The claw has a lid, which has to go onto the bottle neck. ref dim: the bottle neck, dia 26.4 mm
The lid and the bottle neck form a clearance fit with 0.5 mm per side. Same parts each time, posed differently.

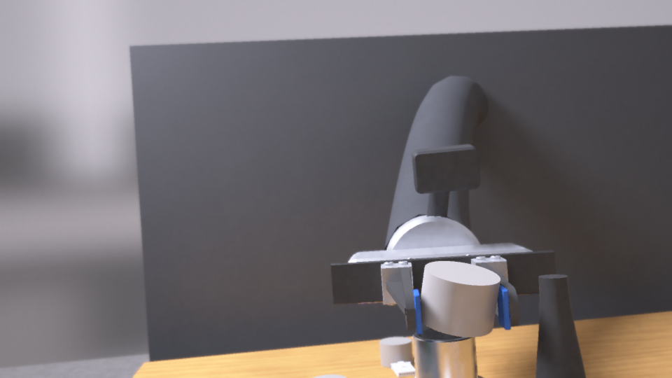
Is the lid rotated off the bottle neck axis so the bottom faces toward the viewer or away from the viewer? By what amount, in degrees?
Away, 9°
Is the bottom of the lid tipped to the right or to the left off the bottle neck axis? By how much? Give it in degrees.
Left, 12°
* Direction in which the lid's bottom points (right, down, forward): [-0.10, 0.98, 0.17]
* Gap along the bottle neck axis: 4.8 mm

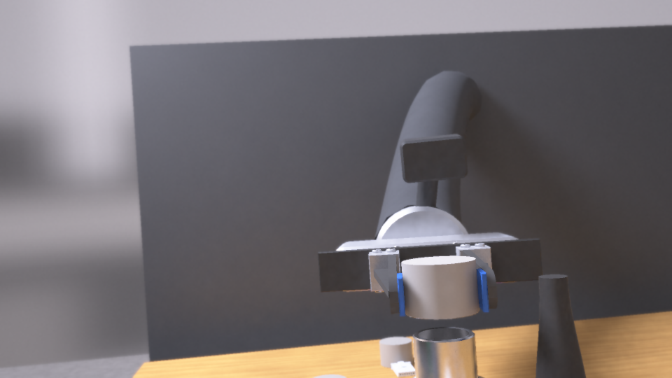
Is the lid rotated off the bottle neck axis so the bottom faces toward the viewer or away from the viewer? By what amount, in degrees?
0°
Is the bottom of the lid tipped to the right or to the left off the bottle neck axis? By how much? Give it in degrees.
0°
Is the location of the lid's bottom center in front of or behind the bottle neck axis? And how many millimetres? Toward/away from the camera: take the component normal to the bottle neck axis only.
0.0 mm
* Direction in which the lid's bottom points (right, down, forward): [0.07, 1.00, -0.02]
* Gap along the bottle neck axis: 9.5 mm

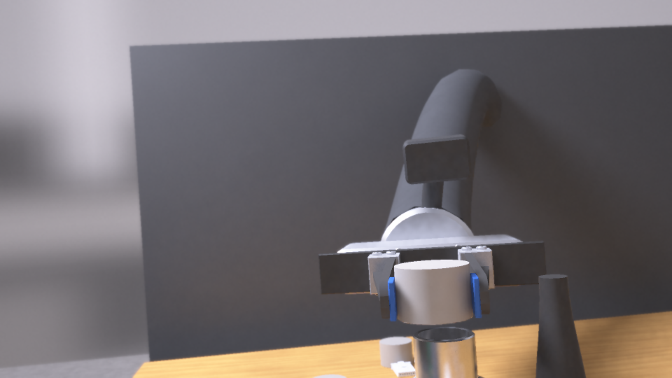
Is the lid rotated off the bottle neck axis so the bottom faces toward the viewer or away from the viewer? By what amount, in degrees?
0°
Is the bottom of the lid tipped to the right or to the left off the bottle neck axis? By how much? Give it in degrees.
0°
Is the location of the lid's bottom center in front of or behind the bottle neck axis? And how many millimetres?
In front, 4.7 mm
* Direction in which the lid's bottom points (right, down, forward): [0.07, 1.00, -0.02]
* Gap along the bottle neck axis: 8.4 mm

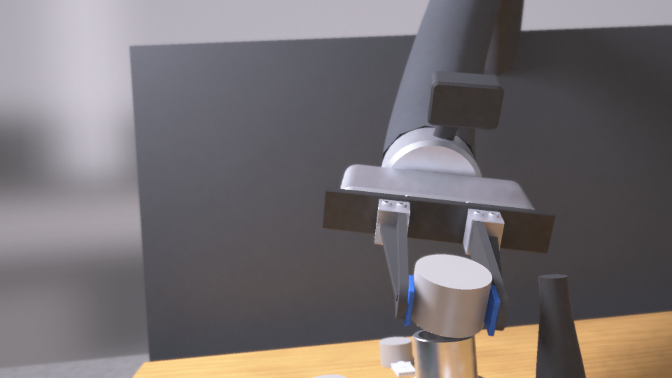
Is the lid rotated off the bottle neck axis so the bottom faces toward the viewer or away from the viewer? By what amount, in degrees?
Away, 19°
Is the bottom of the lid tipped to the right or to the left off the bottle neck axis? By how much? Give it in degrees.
Left, 12°
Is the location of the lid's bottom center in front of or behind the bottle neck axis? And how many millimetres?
In front, 1.4 mm
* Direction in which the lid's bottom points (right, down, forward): [-0.08, 0.94, 0.32]
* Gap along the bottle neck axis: 7.2 mm

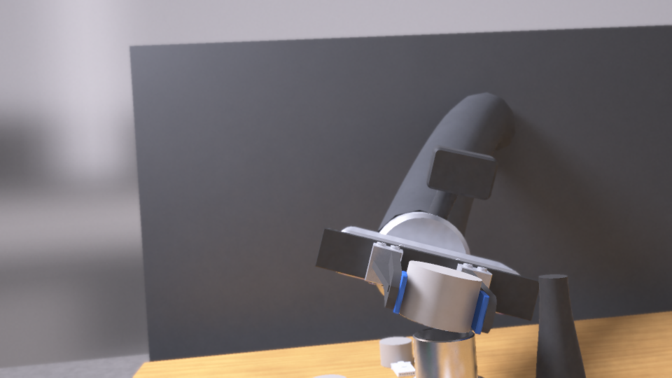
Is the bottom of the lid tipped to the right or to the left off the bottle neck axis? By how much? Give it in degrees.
Left, 17°
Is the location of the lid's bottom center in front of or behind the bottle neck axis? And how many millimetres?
In front, 0.7 mm
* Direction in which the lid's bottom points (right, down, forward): [-0.23, 0.97, 0.01]
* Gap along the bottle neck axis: 5.9 mm

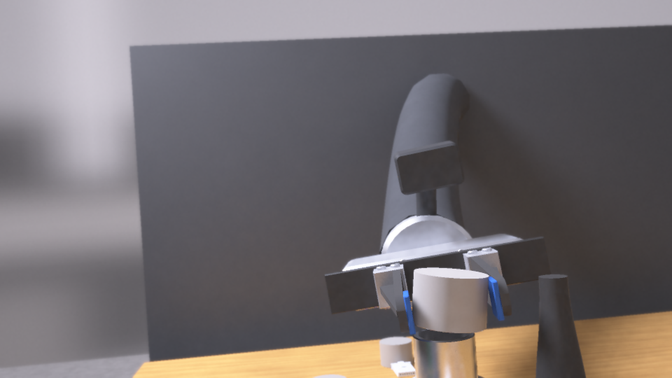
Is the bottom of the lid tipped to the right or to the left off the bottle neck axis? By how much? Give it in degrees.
Left, 7°
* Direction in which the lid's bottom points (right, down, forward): [-0.05, 1.00, 0.00]
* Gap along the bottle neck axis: 3.9 mm

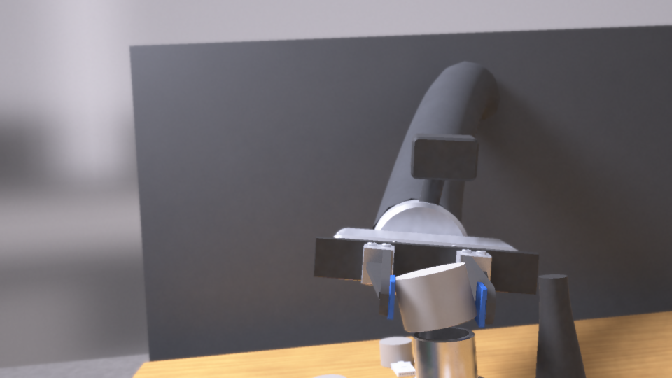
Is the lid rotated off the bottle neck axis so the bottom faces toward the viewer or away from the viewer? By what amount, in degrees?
Toward, 2°
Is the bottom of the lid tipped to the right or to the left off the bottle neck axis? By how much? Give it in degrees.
Right, 10°
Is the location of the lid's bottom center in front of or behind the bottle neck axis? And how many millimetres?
In front, 2.1 mm
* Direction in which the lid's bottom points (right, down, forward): [0.23, 0.97, -0.08]
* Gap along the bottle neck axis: 5.5 mm

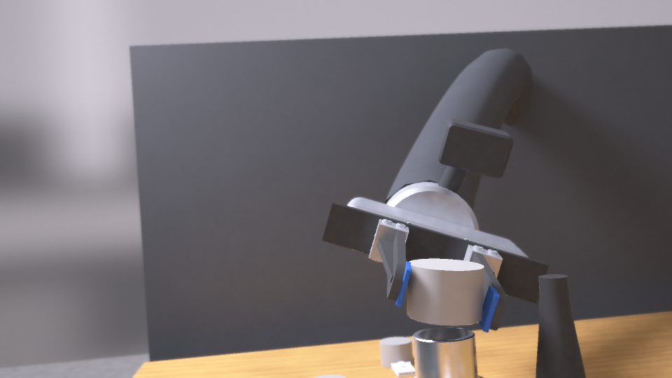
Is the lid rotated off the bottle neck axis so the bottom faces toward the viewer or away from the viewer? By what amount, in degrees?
Away, 2°
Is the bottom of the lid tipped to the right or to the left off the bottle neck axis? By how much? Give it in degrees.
Left, 6°
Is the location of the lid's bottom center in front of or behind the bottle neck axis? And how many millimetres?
In front, 2.4 mm
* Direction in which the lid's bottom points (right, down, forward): [-0.02, 1.00, 0.03]
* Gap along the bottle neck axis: 8.0 mm
